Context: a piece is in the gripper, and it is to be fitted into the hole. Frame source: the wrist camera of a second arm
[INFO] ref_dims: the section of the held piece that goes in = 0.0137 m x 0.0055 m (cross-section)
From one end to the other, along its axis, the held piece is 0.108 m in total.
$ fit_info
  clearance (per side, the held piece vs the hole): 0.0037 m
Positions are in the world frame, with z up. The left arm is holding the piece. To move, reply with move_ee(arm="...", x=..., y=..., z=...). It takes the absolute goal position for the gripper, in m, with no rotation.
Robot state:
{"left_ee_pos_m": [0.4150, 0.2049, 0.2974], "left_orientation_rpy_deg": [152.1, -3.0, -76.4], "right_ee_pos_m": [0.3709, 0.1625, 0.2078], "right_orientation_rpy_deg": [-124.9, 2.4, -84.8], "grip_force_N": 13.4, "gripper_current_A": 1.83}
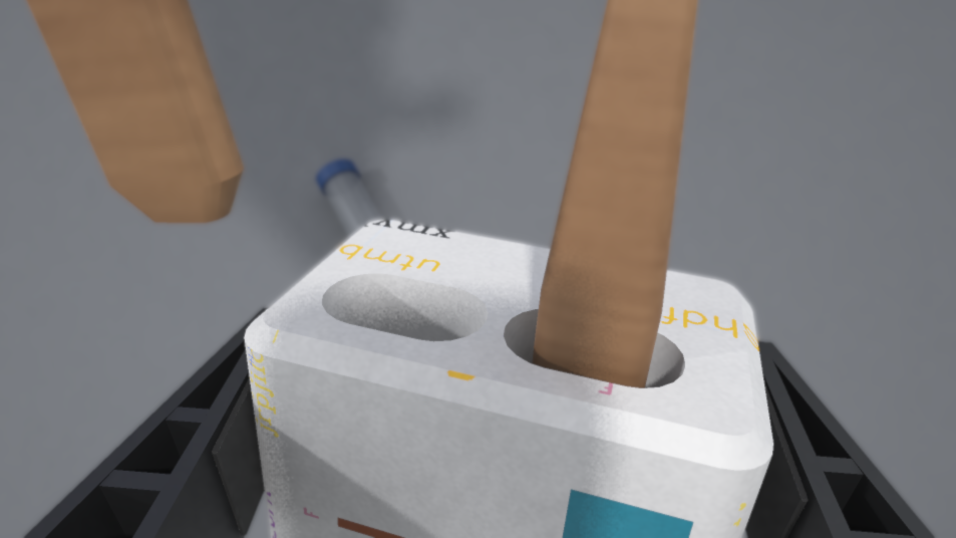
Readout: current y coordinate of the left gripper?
0.2049
